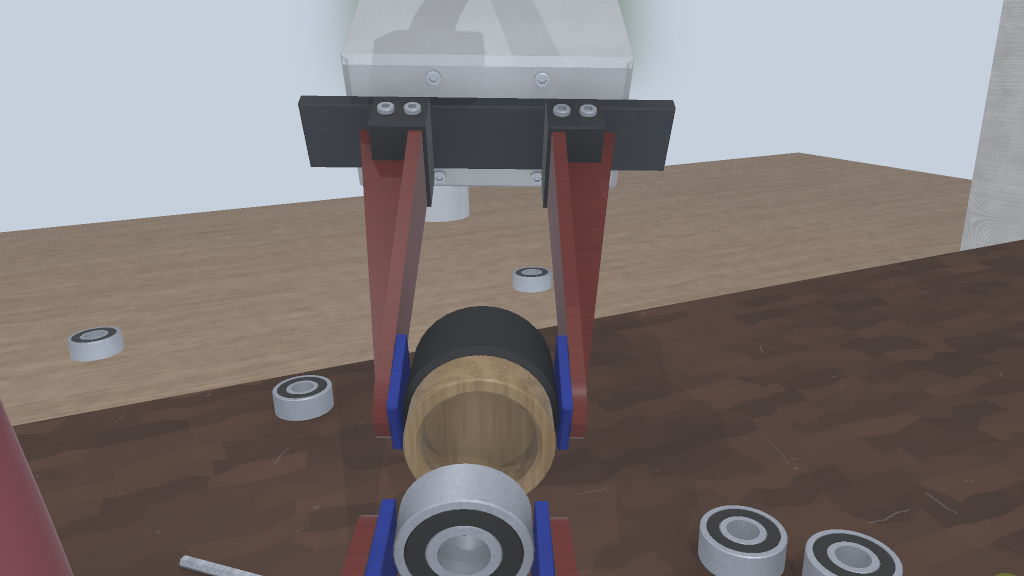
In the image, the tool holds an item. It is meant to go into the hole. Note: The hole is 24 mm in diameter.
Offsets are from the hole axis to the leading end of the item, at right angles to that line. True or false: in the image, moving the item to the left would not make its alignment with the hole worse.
False
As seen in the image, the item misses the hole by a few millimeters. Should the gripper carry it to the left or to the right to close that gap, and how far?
To the right, 2 mm
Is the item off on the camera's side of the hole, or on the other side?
the other side
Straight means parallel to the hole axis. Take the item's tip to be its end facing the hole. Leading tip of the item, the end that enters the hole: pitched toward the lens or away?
Toward the lens
